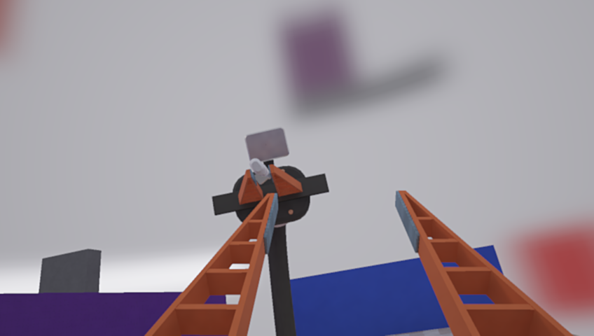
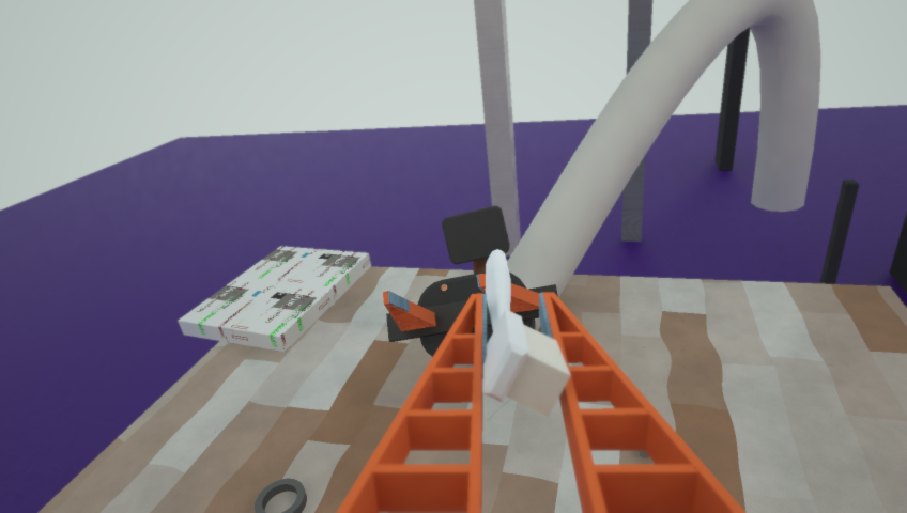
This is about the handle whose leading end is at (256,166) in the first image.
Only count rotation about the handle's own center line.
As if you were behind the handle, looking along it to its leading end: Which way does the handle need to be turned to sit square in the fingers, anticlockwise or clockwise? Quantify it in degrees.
28° anticlockwise
